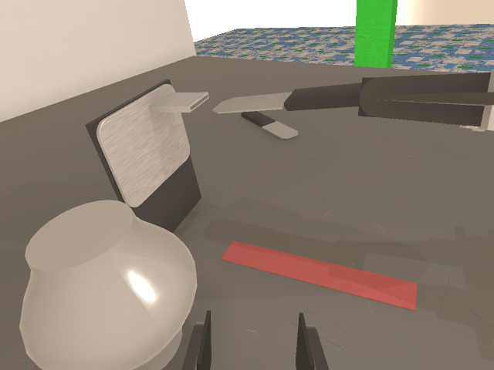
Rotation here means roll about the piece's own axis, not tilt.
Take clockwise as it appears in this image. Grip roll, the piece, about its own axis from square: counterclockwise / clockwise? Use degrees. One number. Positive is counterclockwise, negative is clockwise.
25
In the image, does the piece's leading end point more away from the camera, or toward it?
Away
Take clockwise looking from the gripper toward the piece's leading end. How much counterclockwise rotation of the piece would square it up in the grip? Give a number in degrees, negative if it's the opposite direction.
-25
